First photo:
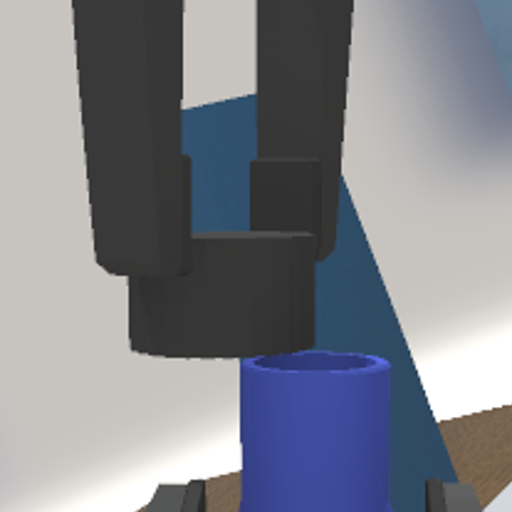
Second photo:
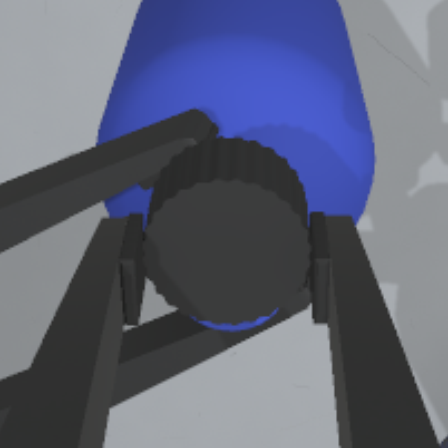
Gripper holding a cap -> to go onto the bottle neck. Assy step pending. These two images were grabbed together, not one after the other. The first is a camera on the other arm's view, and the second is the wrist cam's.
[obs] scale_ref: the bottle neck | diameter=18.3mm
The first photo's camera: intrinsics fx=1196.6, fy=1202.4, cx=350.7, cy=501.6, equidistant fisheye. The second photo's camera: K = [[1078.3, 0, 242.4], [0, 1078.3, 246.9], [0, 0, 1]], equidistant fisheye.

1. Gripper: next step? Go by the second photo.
Shift the cap 0.8 mm to the right and 14.4 mm away from the viewer. Then slide it straight on.
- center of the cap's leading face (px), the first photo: x=222, y=345
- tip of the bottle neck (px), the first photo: x=314, y=361
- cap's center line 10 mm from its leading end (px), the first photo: x=221, y=267
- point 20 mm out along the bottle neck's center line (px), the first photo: x=315, y=195
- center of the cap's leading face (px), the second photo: x=228, y=207
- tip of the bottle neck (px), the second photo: x=230, y=285
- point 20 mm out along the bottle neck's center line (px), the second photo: x=227, y=359
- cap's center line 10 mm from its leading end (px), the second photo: x=227, y=240
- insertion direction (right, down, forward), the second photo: [0.01, -0.50, 0.87]
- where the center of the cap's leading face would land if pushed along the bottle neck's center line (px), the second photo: x=228, y=205
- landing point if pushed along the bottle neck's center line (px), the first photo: x=222, y=352

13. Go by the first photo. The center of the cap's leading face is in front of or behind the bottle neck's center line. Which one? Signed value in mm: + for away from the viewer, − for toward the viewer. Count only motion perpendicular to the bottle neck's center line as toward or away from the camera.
8.7

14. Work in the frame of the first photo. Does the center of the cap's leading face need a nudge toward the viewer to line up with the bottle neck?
yes
